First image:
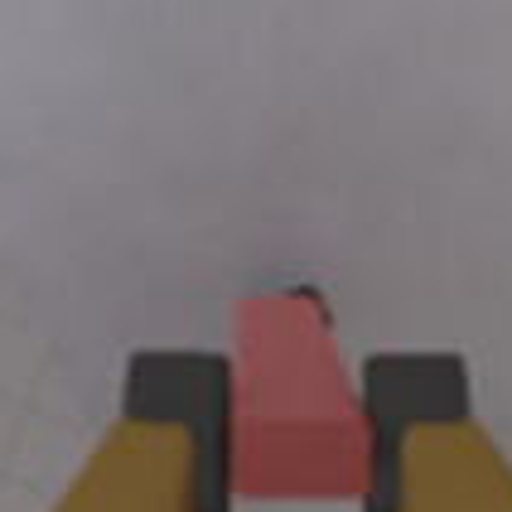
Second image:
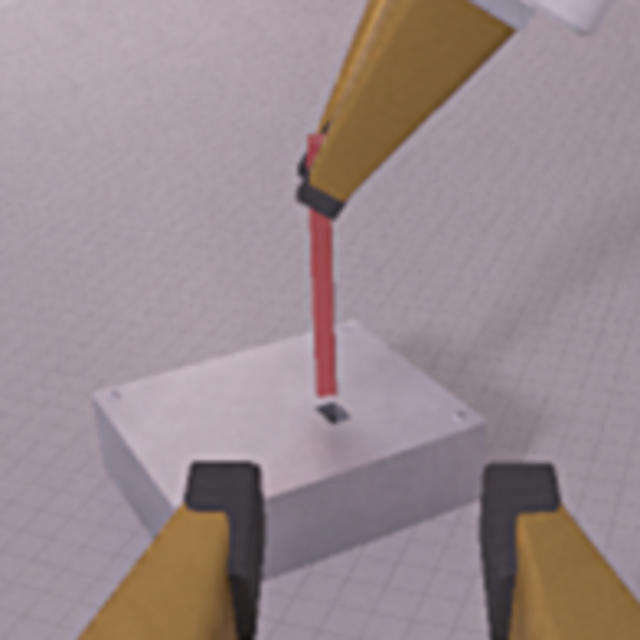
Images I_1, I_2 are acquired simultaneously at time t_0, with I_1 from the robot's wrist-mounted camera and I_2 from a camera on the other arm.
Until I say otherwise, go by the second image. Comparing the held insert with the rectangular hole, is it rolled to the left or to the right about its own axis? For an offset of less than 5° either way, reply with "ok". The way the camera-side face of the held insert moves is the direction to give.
left

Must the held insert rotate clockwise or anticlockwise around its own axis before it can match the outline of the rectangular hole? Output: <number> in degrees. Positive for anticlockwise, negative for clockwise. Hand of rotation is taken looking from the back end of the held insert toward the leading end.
27.8

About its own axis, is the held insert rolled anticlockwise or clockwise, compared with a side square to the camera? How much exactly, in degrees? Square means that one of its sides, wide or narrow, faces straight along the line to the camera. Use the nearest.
Unclear from this view: somewhere between 35.0° clockwise and 7.0° anticlockwise. I'd look again from closer, or from another side.

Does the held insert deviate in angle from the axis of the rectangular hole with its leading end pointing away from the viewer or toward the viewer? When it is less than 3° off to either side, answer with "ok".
ok

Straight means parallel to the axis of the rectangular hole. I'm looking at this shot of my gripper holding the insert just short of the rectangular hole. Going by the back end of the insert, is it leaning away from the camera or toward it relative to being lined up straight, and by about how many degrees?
Away from the camera, 2.0°

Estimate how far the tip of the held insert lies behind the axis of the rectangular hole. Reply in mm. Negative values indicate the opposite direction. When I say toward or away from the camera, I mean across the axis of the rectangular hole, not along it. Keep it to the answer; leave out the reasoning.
-0.9

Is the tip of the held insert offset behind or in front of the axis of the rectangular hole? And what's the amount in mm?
0.9 mm in front

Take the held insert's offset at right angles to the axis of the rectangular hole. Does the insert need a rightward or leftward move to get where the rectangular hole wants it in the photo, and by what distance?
Rightward, 1.5 mm

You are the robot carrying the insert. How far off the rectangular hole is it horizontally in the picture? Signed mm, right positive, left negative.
-1.5 mm
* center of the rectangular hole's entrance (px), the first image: [285, 326]
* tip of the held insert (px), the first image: [277, 323]
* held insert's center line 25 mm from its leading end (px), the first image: [283, 356]
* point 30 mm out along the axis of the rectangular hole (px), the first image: [283, 363]
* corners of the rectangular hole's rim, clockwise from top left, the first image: [230, 321], [312, 278], [340, 331], [258, 374]
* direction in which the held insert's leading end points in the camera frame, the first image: [-0.11, 0.04, 0.99]
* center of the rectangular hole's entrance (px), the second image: [333, 412]
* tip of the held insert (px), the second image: [326, 388]
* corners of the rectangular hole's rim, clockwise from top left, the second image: [312, 407], [334, 400], [354, 417], [331, 425]
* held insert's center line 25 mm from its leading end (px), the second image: [323, 310]
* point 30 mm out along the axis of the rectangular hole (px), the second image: [328, 321]
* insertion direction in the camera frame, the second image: [-0.01, 0.92, 0.38]
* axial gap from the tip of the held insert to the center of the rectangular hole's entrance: 8.7 mm
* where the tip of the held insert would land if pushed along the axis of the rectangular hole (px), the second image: [327, 414]
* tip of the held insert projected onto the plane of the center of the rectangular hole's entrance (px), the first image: [278, 314]
